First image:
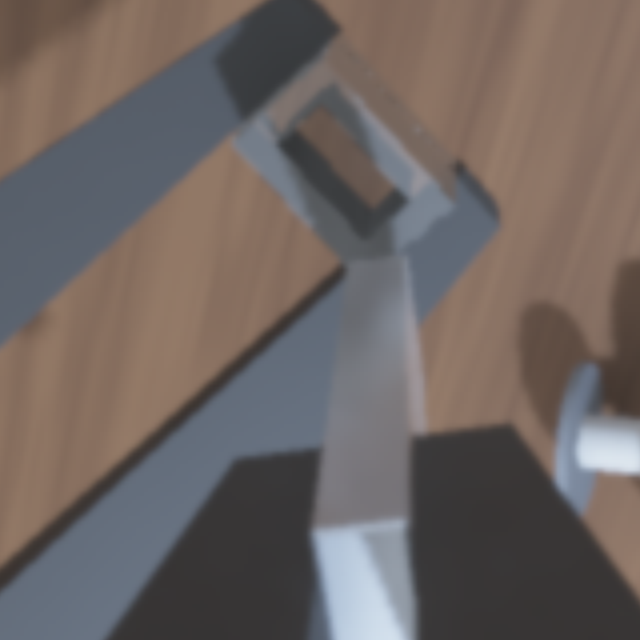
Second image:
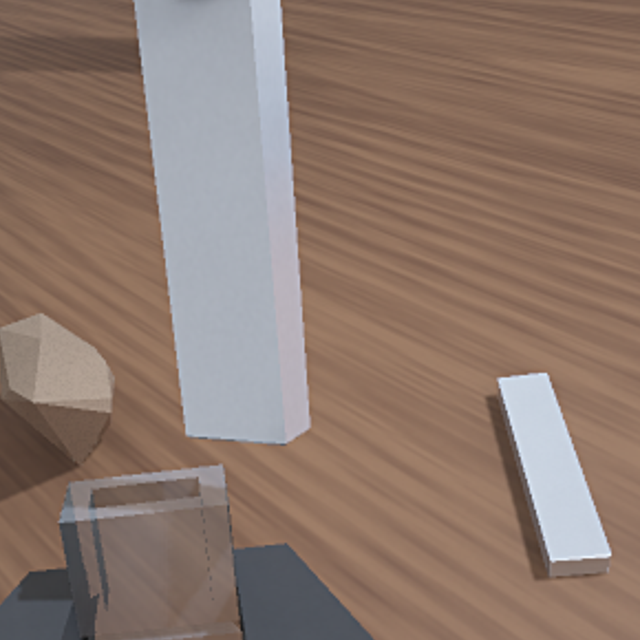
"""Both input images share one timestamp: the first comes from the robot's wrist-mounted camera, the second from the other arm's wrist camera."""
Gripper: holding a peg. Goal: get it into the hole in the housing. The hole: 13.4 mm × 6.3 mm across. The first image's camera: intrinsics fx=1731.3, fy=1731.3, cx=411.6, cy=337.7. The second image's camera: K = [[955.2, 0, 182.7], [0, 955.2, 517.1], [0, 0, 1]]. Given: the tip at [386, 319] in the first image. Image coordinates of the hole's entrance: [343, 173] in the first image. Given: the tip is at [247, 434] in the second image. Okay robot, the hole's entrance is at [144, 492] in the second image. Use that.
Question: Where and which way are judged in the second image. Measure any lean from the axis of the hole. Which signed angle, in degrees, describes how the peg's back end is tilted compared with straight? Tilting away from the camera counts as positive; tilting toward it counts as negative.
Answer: +2°

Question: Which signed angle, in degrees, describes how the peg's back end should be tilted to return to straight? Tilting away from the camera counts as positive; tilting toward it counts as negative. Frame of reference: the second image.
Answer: -2°

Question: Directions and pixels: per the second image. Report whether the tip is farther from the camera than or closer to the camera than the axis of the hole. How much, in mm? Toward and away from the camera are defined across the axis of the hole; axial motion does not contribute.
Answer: 5.5 mm closer

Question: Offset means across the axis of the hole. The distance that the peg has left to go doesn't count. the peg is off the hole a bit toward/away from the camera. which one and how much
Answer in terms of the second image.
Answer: toward, 5.5 mm

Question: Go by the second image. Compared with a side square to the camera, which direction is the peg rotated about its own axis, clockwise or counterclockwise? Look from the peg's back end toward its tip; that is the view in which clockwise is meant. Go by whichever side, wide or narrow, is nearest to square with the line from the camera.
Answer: Clockwise

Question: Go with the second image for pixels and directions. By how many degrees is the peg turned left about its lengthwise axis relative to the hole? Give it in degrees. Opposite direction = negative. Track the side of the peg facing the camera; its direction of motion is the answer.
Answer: 34
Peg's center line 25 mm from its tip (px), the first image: [383, 397]
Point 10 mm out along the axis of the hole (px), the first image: [336, 196]
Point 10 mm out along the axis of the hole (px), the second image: [133, 414]
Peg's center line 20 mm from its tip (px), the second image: [230, 252]
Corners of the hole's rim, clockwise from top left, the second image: [92, 488], [198, 476], [200, 496], [88, 509]
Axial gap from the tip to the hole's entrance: 7.7 mm
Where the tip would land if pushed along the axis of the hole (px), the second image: [253, 497]
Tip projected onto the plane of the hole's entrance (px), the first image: [389, 298]
